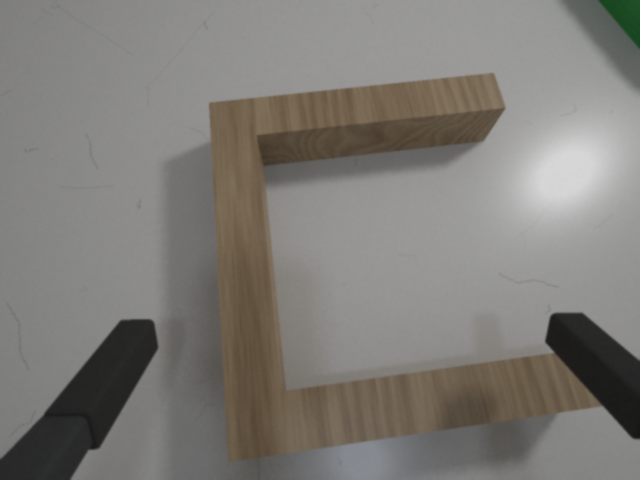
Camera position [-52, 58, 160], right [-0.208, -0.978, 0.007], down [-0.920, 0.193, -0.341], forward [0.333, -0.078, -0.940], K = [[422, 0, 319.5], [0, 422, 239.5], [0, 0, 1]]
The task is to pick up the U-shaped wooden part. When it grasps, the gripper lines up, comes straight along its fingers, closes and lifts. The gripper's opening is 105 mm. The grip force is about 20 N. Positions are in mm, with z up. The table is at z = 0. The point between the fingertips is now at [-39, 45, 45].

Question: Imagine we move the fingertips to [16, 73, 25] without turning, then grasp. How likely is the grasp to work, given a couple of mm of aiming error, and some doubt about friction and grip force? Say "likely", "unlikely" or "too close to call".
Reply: unlikely

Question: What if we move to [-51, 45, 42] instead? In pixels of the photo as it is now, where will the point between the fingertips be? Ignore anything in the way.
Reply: [362, 380]

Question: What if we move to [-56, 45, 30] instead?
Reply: [362, 398]
